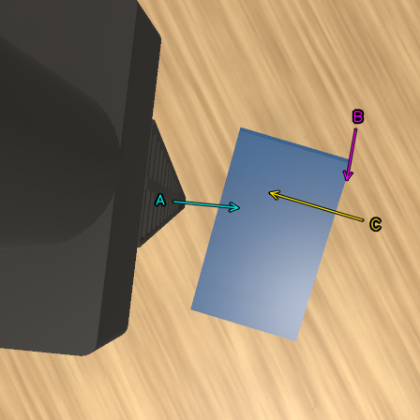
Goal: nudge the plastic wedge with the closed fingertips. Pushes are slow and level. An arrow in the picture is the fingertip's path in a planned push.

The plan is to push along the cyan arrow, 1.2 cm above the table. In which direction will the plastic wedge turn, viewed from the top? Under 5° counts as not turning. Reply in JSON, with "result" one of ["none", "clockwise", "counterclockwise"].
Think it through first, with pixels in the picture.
The push goes from (173, 201) to (237, 207).
In the picture, it goes mostly right.
The center of mass is at (276, 213).
The push's line passes through the center of mass.
Pushing right, through the center of mass, slides it with almost no turn.
Answer: {"result": "none"}
